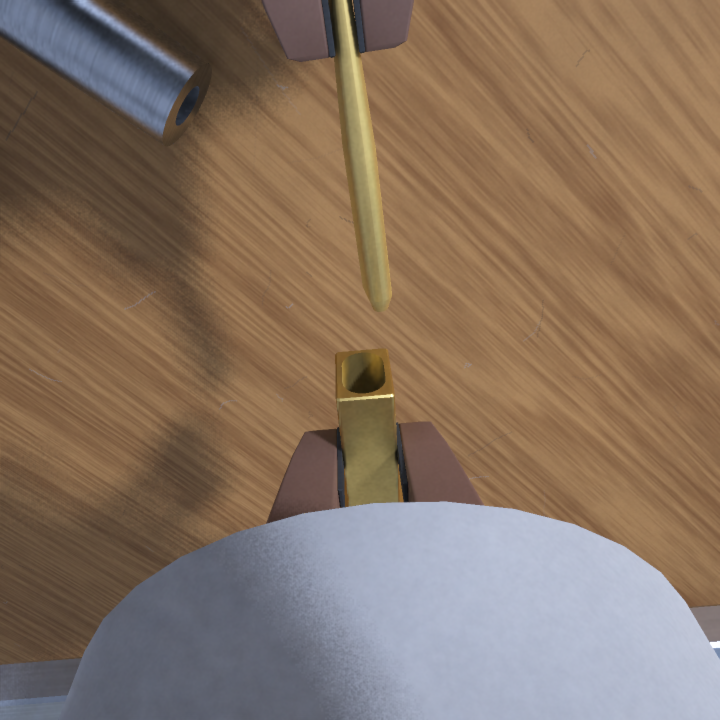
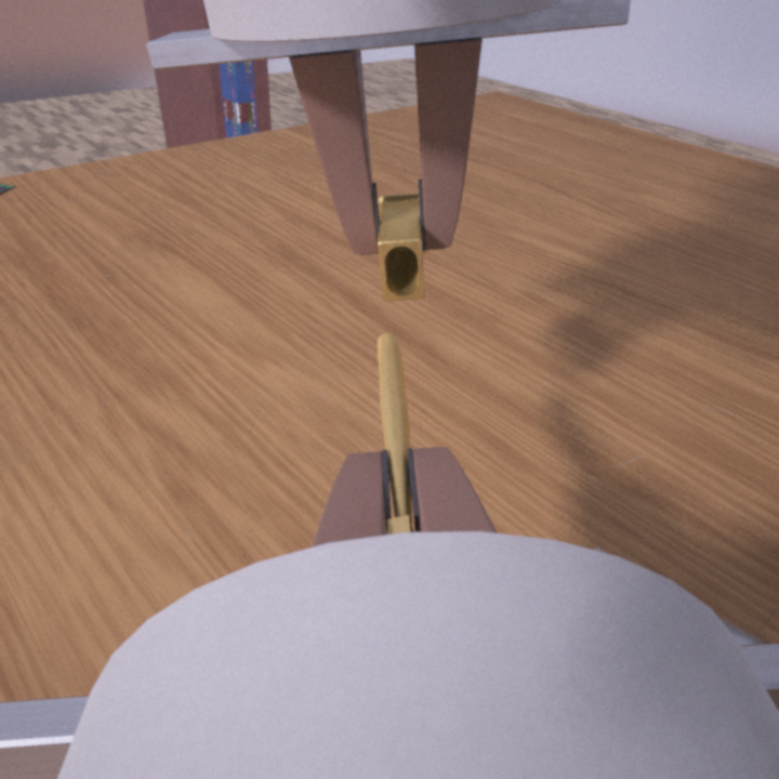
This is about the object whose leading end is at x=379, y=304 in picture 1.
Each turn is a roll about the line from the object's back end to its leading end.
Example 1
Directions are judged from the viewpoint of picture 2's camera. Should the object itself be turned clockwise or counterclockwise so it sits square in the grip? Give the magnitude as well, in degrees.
clockwise, 10.2°

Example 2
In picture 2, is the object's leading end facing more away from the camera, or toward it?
away

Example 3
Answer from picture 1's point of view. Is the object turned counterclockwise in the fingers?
yes
